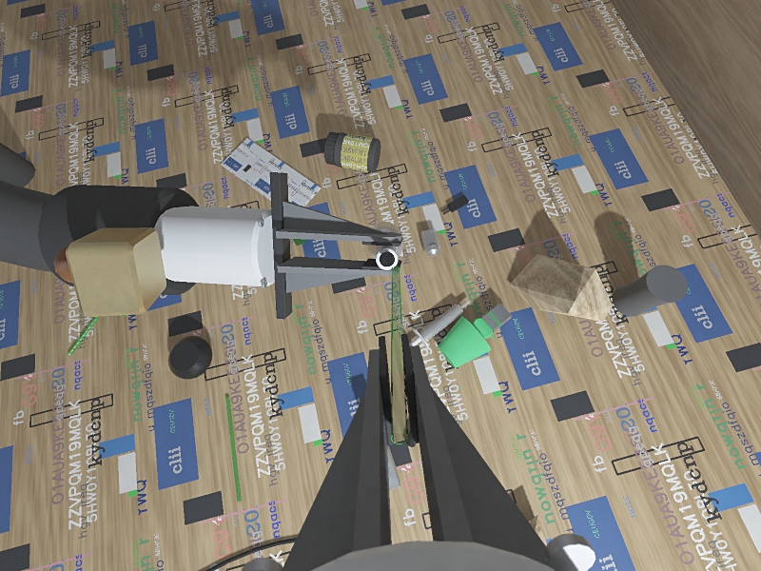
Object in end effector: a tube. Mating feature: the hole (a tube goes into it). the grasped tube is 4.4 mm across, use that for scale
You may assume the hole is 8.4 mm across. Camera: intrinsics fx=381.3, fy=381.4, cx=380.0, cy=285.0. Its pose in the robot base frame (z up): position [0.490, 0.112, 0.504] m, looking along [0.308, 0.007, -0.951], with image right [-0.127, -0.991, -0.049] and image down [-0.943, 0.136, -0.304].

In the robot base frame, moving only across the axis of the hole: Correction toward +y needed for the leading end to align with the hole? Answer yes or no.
Yes

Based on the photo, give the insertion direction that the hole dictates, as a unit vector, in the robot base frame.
[0.55, -0.03, -0.84]

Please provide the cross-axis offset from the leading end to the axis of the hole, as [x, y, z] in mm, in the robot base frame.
[3.5, 3.8, 2.1]

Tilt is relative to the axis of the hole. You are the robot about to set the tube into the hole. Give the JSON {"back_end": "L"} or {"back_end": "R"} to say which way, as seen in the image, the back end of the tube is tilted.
{"back_end": "L"}

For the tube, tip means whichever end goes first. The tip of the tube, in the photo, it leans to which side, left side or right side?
right

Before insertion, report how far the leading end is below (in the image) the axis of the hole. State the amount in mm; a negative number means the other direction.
3.5

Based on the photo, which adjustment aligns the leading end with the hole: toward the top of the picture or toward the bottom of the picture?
Up

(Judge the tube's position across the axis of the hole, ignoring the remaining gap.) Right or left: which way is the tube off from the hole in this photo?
It's off to the right.

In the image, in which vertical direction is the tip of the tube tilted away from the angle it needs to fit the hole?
Up

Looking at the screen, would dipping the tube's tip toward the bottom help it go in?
Yes

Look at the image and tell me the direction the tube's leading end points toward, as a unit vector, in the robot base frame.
[0.67, -0.08, -0.74]

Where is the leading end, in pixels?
(395,269)

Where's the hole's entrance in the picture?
(387,259)

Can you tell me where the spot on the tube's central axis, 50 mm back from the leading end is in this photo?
(396,317)

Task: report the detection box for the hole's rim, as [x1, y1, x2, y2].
[379, 251, 394, 267]

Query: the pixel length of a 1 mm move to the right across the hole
1.9

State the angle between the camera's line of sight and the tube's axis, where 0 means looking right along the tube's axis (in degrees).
22 degrees

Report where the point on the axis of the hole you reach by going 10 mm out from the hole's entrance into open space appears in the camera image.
(387,263)

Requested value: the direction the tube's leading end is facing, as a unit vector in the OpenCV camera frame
[0.03, -0.42, 0.91]

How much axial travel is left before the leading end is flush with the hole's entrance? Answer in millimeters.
Unclear when looking along the axis: roughly 0 to 18 mm. A side view would help.

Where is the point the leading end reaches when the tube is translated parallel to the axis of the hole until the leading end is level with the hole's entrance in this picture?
(394,265)

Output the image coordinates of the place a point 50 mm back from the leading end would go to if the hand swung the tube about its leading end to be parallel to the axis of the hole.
(400,298)

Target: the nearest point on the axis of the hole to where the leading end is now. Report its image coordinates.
(387,262)
